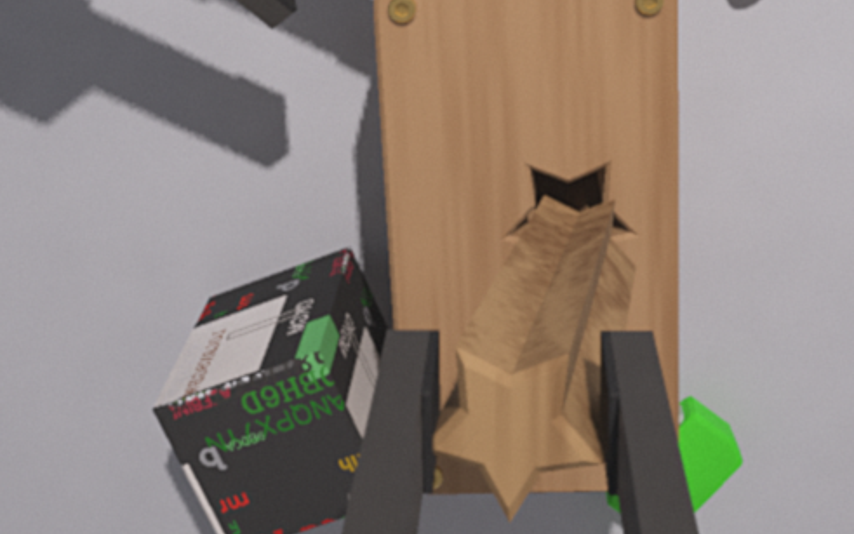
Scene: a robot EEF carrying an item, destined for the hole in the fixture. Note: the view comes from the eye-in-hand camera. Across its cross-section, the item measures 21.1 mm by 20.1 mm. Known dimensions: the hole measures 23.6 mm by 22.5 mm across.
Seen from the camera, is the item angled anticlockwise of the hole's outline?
No
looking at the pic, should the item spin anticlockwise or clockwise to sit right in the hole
anticlockwise
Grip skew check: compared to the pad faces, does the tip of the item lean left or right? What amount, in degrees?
Right, 8°
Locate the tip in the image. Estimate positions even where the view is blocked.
(579, 244)
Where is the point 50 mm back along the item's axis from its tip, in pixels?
(550, 322)
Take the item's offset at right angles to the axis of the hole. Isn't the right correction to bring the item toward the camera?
Yes
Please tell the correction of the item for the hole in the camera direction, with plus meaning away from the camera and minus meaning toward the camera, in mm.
-1.7 mm
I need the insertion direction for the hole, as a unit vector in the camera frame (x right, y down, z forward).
[0.02, -0.25, 0.97]
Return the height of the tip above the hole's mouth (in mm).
8.7 mm
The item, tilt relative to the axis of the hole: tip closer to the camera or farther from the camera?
Farther
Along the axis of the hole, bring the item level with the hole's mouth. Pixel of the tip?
(577, 224)
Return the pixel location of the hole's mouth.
(569, 217)
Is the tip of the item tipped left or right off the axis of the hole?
Right
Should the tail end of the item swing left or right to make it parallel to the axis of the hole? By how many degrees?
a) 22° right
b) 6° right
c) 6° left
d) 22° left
b
